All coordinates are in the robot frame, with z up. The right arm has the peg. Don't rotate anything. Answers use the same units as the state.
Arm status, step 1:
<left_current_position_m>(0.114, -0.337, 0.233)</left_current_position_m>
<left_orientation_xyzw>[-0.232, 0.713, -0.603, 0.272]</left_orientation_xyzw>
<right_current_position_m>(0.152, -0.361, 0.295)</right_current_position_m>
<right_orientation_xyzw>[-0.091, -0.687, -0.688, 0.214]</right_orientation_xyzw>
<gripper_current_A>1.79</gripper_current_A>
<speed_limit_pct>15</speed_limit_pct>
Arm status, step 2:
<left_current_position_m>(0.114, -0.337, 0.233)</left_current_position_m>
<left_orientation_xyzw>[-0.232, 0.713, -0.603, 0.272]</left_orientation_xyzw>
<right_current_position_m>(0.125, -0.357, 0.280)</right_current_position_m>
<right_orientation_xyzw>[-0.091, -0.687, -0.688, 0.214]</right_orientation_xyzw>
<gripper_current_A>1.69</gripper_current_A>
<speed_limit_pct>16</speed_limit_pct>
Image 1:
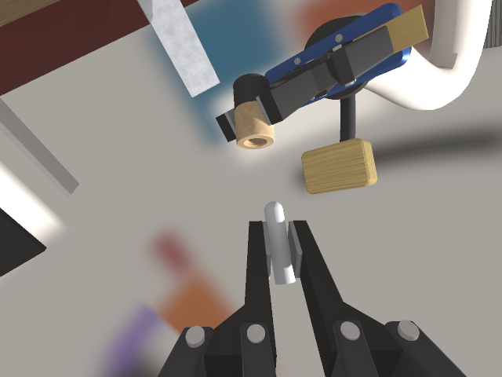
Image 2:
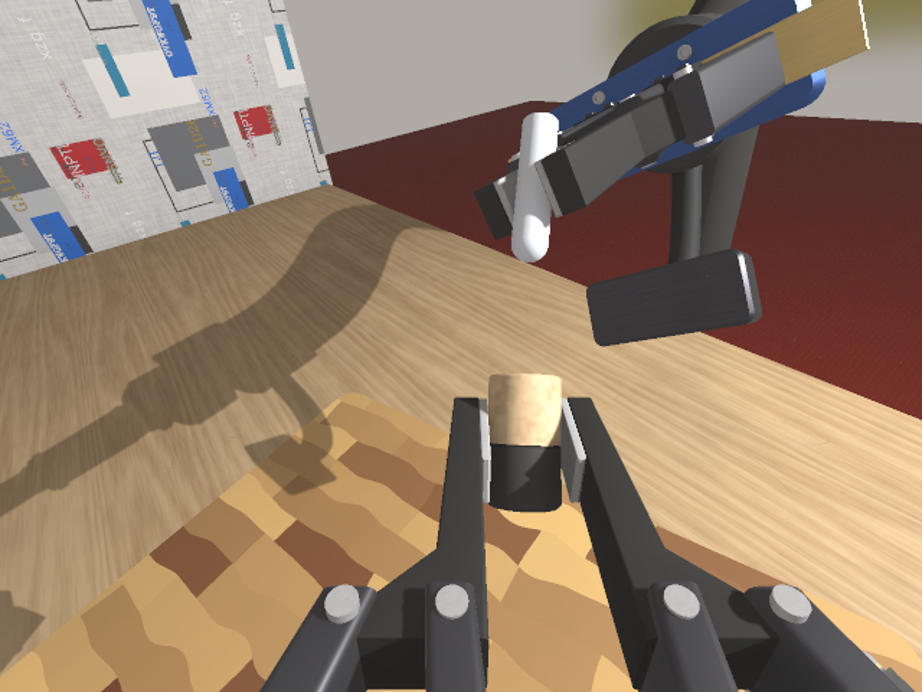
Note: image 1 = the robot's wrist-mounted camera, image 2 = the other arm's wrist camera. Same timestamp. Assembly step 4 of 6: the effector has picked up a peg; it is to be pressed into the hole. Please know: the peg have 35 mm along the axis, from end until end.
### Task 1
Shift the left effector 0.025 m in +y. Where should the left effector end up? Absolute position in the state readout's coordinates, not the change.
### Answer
(0.114, -0.312, 0.233)
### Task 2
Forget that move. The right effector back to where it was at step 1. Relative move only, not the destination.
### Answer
(0.027, -0.004, 0.015)
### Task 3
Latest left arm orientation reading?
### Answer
[-0.232, 0.713, -0.603, 0.272]
